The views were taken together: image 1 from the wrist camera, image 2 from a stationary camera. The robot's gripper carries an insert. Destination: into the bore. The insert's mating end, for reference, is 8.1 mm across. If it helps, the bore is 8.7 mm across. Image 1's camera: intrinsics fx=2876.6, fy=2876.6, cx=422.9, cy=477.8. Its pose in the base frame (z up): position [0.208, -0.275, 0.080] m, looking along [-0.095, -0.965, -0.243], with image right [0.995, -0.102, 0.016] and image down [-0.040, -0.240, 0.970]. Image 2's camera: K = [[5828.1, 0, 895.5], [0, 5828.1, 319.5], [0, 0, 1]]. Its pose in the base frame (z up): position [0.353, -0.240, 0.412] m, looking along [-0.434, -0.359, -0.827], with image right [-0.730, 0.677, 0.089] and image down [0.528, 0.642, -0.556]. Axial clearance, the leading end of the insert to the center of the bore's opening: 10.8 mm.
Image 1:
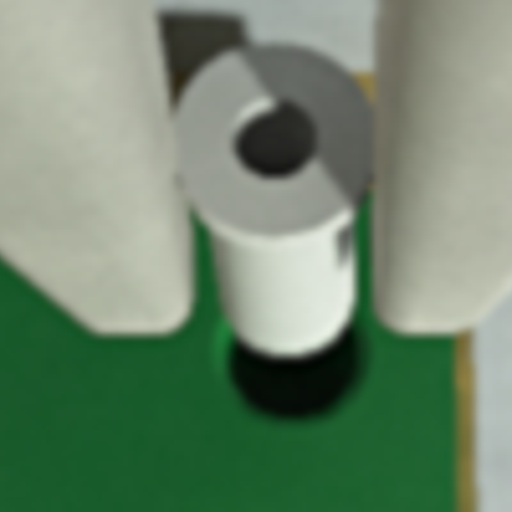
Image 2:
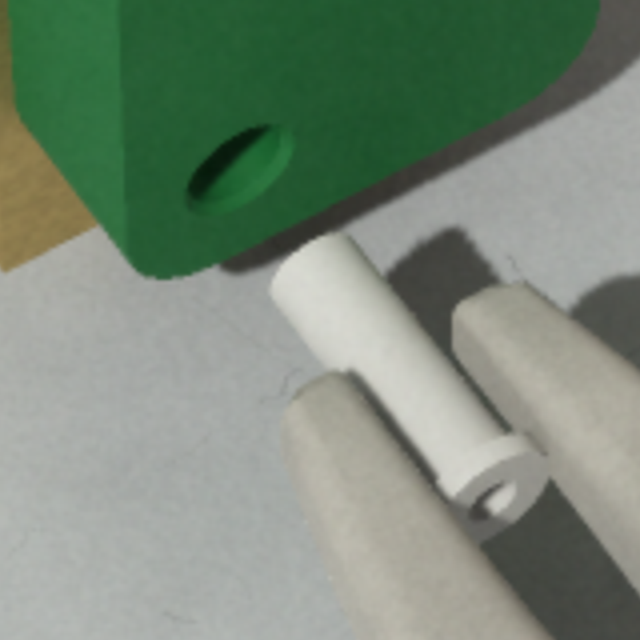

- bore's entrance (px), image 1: [291, 352]
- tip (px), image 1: [286, 290]
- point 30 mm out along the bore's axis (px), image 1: [279, 195]
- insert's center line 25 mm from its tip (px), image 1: [275, 145]
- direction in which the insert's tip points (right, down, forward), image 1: [-0.02, 0.24, 0.97]
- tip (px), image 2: [312, 269]
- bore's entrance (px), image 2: [239, 170]
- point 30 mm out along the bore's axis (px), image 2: [444, 435]
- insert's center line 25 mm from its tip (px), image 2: [486, 492]
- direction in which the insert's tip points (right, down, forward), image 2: [-0.58, -0.70, 0.41]
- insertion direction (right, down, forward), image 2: [-0.58, -0.70, 0.41]
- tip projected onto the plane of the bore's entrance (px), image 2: [240, 175]
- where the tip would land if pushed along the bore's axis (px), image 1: [290, 341]
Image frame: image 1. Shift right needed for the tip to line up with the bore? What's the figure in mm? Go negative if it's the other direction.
0.0
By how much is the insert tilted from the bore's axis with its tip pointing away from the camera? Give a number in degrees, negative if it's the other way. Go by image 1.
0
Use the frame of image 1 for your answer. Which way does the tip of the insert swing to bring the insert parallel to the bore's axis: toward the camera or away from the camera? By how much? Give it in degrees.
0°
